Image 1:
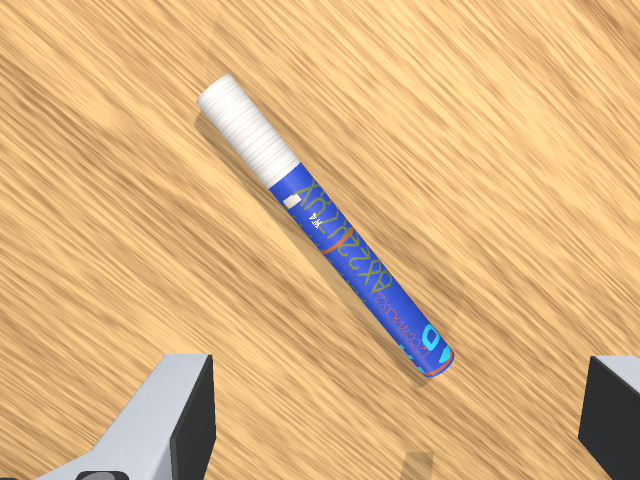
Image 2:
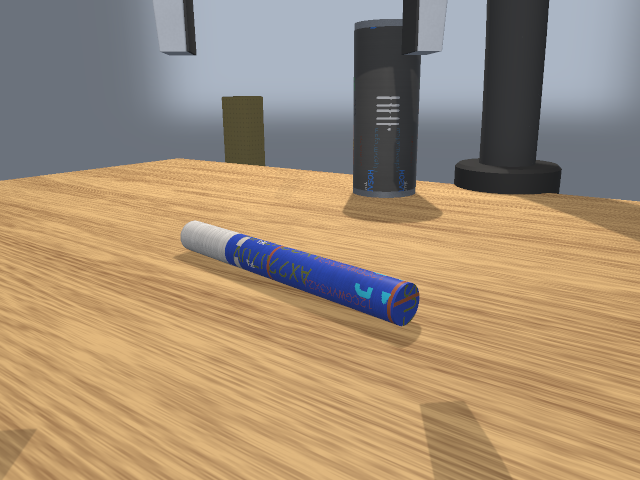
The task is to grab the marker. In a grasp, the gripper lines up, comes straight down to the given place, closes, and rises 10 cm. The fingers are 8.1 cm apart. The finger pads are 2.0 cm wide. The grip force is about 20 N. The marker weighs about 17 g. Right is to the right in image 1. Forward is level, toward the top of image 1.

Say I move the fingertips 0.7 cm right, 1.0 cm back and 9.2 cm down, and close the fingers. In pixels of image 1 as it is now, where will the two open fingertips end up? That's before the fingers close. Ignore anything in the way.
(279, 294) and (476, 296)

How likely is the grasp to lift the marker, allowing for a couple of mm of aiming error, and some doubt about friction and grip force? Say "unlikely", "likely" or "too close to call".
likely

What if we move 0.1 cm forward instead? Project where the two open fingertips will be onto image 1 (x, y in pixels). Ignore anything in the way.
(214, 393) and (583, 394)

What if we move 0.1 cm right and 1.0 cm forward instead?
(215, 356) and (591, 357)

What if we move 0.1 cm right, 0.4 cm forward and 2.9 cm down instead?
(240, 324) and (532, 325)

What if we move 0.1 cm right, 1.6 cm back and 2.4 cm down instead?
(239, 400) and (532, 401)

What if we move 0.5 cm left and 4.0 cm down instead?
(224, 322) and (493, 324)
